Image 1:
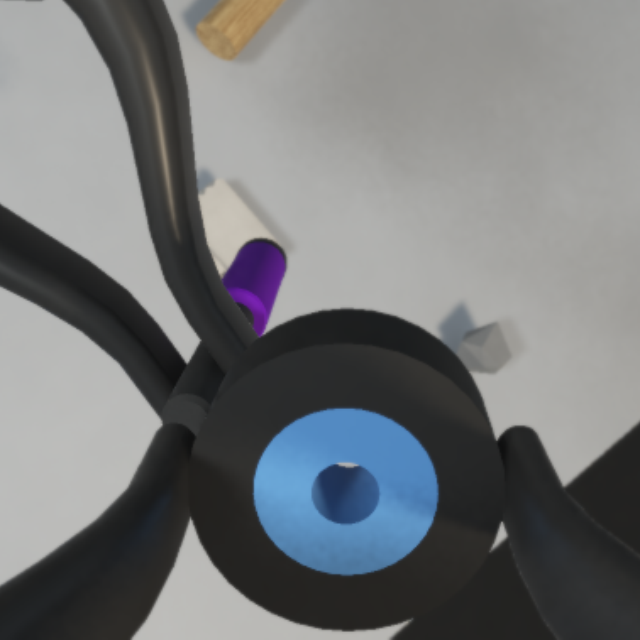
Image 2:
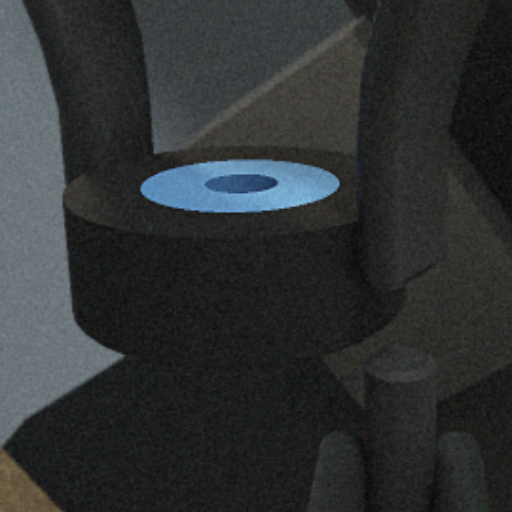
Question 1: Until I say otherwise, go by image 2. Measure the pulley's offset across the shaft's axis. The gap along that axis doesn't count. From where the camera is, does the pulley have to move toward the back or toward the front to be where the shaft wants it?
front
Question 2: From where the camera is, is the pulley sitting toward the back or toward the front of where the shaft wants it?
back
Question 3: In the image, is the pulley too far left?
Yes
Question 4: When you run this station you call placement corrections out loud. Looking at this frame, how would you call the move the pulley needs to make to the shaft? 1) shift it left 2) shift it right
2
